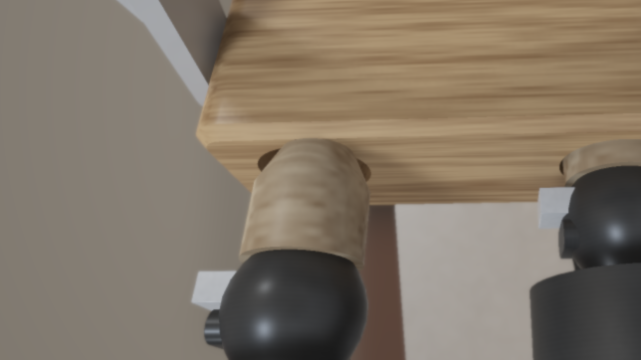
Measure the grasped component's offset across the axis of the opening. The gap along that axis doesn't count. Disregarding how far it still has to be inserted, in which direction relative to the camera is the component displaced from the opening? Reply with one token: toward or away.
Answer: toward
